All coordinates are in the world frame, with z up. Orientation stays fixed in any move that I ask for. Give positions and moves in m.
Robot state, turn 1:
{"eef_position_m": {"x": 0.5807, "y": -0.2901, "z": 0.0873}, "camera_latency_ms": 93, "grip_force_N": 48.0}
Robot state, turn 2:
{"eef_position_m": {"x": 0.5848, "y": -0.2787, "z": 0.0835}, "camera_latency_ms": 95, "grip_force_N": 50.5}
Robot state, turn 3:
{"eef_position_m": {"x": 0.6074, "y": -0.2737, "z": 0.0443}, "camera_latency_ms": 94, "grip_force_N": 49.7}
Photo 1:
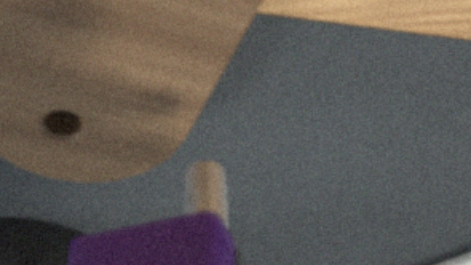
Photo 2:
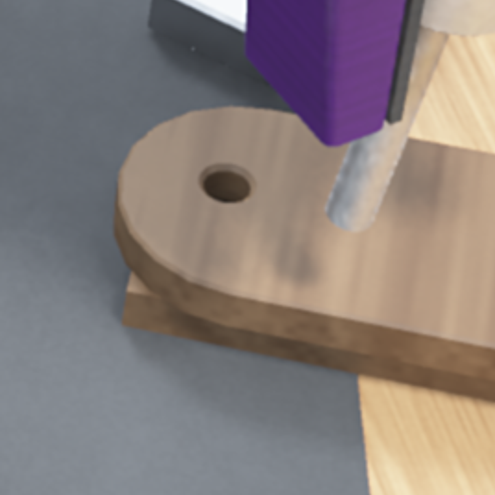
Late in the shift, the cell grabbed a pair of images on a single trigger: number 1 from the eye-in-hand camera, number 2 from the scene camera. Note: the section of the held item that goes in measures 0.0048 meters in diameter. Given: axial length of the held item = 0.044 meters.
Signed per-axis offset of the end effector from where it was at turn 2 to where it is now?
{"x": 0.0226, "y": 0.0050, "z": -0.0392}
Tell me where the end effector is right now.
{"x": 0.6074, "y": -0.2737, "z": 0.0443}
